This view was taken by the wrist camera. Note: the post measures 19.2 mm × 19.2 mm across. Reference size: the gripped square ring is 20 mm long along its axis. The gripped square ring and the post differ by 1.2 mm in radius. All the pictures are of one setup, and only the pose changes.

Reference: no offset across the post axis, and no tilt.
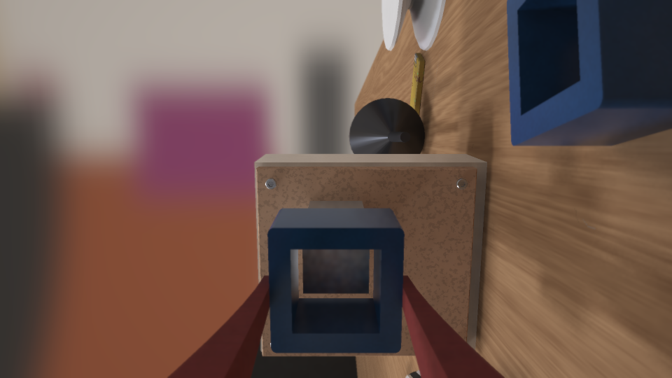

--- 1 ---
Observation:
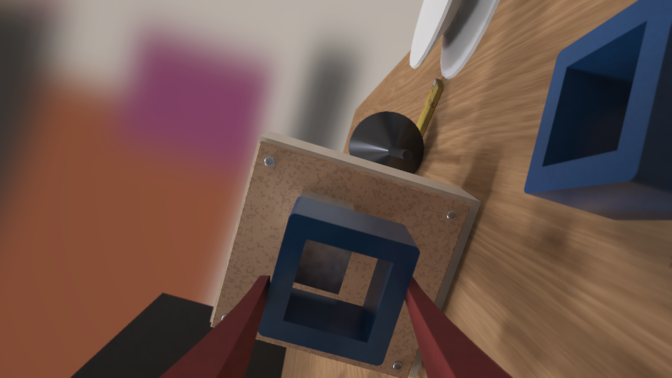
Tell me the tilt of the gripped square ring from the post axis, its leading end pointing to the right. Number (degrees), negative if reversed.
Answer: 0
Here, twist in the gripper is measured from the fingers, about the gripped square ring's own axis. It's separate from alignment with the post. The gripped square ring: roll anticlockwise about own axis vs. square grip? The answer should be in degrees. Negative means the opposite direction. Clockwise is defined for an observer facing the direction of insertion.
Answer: -16
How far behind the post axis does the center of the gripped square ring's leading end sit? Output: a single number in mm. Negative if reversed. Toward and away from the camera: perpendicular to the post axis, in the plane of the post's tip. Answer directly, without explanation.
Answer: +2
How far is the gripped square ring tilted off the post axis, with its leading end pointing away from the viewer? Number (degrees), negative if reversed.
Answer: 0

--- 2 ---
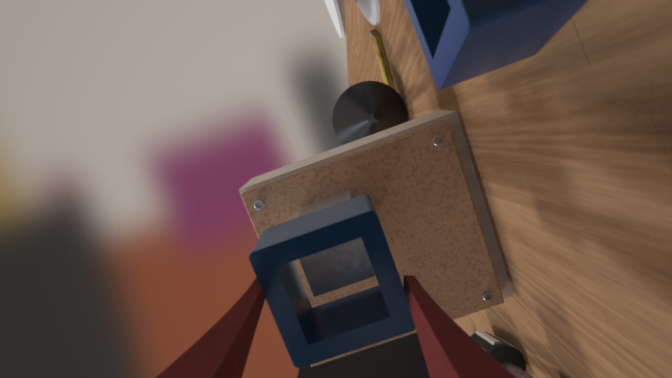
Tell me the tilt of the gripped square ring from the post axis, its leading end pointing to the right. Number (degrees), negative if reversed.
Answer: 0
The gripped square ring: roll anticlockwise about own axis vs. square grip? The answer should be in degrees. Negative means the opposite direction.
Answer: +20
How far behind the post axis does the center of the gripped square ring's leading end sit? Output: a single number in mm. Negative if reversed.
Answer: +1
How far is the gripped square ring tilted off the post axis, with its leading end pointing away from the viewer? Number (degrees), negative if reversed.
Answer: 0
